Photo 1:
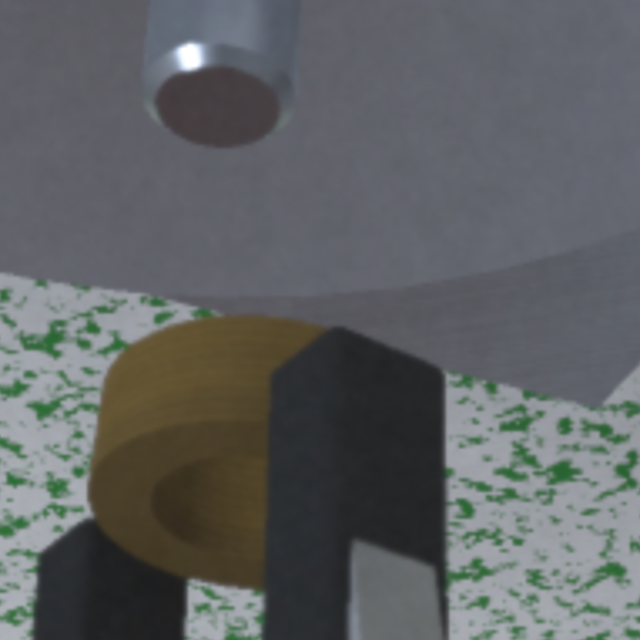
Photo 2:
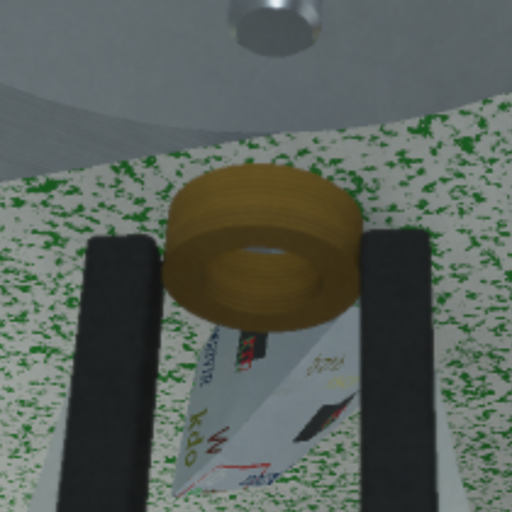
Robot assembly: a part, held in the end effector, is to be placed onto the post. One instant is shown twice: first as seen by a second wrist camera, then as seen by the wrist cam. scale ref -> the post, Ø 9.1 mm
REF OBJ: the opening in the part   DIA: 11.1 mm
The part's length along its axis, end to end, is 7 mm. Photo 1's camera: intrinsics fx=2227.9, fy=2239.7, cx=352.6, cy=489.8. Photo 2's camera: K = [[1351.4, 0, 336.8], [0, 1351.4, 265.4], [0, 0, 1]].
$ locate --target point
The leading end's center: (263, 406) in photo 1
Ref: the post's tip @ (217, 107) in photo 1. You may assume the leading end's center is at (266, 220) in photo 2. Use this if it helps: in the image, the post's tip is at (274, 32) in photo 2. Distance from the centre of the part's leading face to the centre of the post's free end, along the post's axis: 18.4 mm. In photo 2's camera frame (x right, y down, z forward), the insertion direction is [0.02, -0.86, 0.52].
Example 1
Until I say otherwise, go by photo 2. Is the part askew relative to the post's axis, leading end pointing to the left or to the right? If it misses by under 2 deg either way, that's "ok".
ok
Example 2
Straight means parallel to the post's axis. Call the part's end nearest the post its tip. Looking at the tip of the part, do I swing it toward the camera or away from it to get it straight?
Toward
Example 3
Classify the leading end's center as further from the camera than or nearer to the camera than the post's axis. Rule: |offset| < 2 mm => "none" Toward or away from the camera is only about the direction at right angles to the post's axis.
Further
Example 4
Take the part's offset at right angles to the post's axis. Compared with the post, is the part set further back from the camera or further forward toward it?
Further back
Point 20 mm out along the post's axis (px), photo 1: (193, 397)
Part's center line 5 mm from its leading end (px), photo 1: (255, 483)
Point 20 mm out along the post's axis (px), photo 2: (265, 205)
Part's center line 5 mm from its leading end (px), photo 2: (263, 265)
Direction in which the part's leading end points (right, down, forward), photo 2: [0.03, -0.84, 0.55]
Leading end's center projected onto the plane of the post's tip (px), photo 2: (274, 64)
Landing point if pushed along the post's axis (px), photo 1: (280, 144)
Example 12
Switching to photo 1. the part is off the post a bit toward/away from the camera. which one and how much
away, 2.8 mm
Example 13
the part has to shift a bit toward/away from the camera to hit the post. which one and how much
toward, 2.8 mm
